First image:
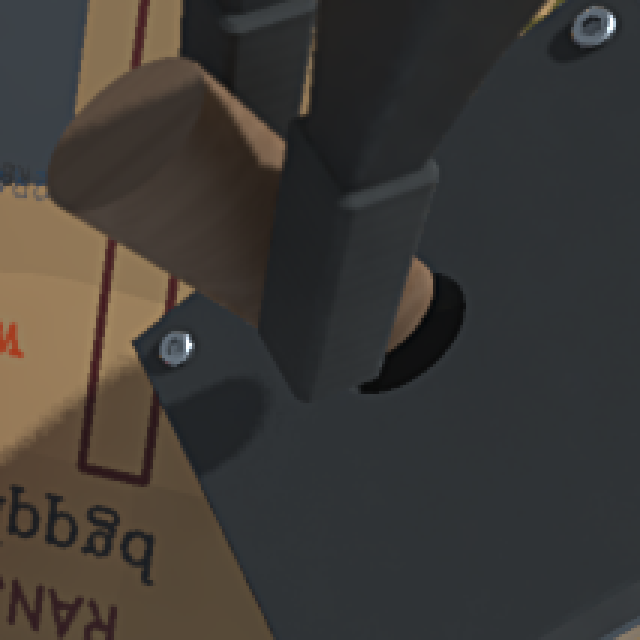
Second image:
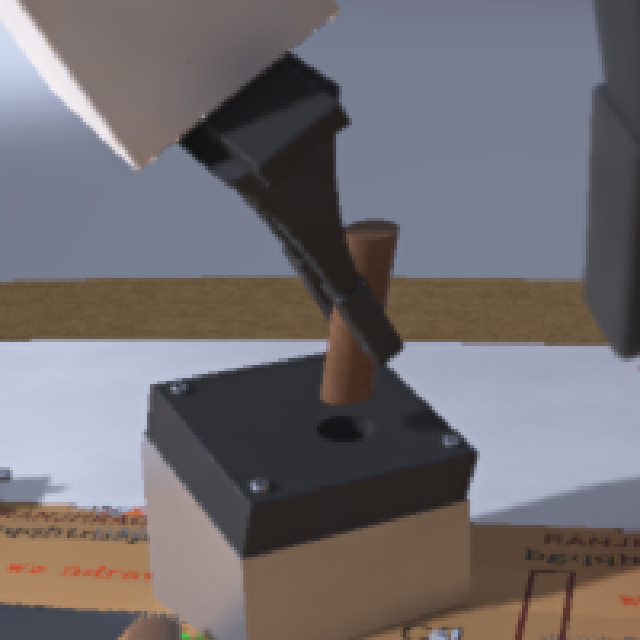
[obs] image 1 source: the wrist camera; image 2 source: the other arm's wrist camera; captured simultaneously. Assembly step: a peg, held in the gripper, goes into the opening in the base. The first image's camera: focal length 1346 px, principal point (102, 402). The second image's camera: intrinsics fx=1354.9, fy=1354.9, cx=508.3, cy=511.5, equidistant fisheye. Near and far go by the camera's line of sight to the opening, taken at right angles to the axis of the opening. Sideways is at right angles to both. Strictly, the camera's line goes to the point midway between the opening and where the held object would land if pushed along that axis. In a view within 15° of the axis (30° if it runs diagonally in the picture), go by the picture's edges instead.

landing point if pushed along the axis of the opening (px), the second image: (340, 426)
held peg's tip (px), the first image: (368, 314)
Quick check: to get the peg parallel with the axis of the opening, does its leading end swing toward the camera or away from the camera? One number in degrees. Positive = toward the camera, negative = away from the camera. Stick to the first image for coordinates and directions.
1
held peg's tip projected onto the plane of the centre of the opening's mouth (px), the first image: (407, 337)
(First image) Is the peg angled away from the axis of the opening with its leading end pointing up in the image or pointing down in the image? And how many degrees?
2 degrees down
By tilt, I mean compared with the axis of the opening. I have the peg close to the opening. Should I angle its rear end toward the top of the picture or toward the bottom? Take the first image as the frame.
Bottom
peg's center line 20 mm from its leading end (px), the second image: (357, 326)
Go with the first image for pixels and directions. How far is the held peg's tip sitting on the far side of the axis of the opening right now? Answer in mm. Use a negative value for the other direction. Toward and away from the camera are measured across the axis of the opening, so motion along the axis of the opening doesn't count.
-1.5
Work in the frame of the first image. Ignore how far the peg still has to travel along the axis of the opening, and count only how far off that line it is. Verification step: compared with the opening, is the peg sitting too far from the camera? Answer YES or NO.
NO
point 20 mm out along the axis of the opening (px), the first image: (311, 283)
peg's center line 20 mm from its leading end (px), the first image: (283, 252)
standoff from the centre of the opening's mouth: 9.9 mm
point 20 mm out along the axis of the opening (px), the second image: (359, 362)
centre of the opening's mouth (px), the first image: (395, 333)
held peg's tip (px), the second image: (347, 393)
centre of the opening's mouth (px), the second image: (346, 428)
